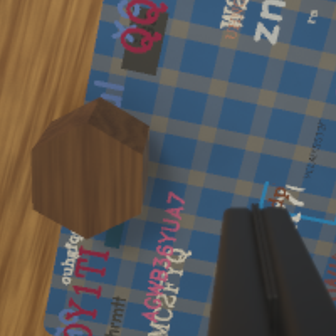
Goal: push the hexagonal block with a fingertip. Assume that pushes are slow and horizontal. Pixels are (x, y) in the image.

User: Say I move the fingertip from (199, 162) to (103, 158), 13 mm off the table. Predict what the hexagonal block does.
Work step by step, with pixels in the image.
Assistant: In the image, it goes mostly left.
The center of mass is at (94, 165). Projected to the push's height, it's at (96, 159).
The push's line passes through the center of mass.
Pushing left, through the center of mass, slides it with almost no turn.
Answer: It slides along with almost no turn.
